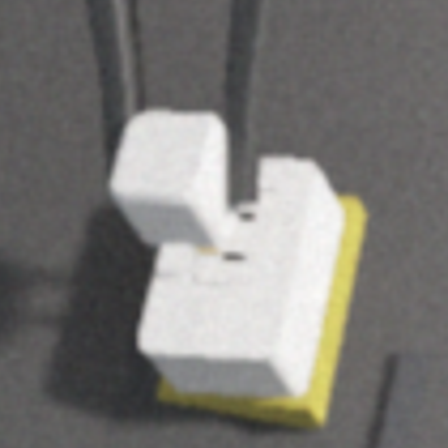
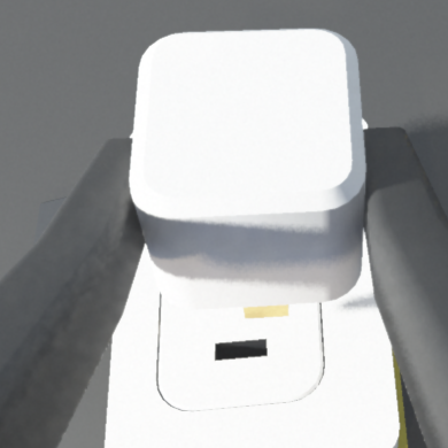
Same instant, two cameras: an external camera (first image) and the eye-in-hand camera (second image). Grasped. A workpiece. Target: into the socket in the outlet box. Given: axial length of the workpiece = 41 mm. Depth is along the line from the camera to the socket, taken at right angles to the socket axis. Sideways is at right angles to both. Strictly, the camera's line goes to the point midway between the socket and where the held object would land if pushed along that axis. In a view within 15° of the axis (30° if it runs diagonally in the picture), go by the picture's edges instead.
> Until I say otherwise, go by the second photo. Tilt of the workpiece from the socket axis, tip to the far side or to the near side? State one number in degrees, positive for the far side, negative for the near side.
1
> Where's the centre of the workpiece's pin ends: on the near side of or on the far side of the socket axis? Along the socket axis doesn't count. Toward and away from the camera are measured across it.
Far side
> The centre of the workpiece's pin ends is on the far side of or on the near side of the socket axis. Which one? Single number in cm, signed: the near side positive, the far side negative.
-0.18
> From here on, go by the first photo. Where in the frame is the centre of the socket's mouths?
(238, 236)
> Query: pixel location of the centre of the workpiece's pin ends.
(215, 233)
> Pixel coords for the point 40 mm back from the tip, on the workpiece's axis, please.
(163, 156)
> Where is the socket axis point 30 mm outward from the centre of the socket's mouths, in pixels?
(203, 182)
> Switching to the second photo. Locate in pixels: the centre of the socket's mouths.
(240, 310)
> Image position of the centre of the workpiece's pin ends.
(266, 274)
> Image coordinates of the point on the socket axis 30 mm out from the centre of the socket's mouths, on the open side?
(220, 201)
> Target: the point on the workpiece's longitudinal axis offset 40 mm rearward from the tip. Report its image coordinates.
(249, 113)
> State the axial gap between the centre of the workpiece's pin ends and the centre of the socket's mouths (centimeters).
0.59 cm
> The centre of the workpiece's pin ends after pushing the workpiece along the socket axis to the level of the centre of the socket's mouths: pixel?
(269, 293)
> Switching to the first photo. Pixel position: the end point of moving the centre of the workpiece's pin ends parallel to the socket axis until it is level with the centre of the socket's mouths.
(222, 243)
